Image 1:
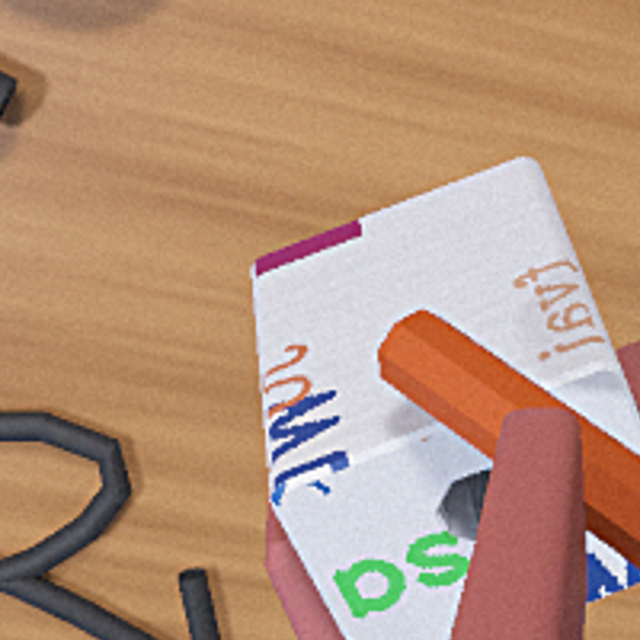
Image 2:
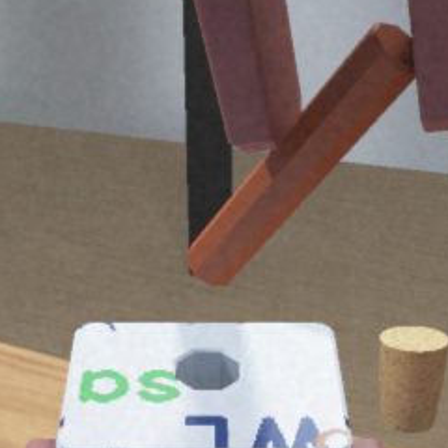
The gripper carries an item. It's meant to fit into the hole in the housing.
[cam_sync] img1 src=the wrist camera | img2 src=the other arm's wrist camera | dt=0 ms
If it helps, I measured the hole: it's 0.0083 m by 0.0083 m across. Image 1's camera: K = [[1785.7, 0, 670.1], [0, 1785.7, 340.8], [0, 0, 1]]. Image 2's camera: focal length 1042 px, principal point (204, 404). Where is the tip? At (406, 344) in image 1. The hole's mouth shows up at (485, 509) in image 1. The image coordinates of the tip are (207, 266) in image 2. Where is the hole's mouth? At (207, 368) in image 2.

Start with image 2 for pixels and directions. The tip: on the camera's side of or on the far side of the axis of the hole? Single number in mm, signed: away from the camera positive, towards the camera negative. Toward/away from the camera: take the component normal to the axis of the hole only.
21.7
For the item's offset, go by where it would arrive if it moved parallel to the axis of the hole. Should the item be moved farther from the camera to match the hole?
No
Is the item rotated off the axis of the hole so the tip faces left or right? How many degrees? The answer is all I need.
29 degrees left
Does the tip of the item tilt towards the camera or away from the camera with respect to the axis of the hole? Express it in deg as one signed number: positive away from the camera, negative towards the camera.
19
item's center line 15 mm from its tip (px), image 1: (523, 427)
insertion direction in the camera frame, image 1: [-0.23, -0.51, 0.82]
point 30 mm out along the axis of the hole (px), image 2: (208, 149)
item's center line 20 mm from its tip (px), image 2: (284, 178)
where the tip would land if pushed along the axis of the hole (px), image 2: (207, 278)
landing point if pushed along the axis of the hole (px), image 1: (404, 332)
